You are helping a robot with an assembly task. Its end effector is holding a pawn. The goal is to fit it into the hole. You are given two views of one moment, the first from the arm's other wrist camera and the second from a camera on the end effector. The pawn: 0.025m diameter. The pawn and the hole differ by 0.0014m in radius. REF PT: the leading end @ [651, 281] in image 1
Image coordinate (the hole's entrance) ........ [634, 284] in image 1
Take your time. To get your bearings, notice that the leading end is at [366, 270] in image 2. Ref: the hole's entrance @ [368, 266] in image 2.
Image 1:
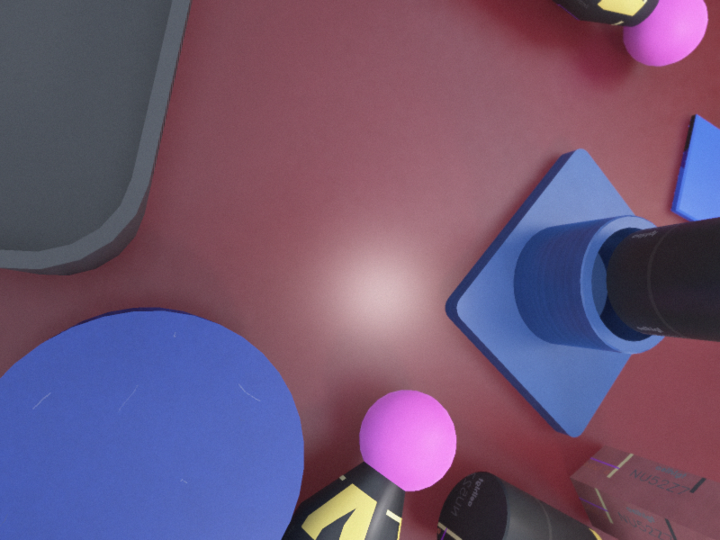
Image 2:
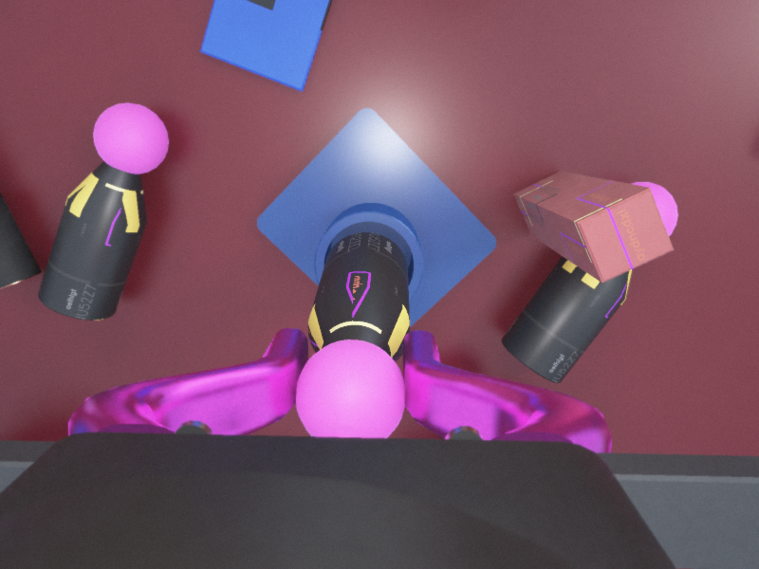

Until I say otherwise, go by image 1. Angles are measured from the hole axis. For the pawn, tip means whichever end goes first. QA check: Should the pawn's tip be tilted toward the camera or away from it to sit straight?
The tip should be tilted 11° toward the camera.

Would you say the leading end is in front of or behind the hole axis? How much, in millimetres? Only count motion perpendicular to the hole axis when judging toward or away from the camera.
0.2 mm in front

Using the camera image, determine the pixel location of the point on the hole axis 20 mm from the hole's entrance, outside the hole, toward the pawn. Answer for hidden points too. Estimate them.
[716, 283]

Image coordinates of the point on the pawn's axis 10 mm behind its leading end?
[685, 280]

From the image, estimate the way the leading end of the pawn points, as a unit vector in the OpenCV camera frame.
[-0.20, 0.04, 0.98]

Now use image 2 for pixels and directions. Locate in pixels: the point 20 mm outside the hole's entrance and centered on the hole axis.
[366, 282]

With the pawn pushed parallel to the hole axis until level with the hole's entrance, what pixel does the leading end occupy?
[367, 266]

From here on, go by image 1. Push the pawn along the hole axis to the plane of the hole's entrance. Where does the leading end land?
[633, 281]
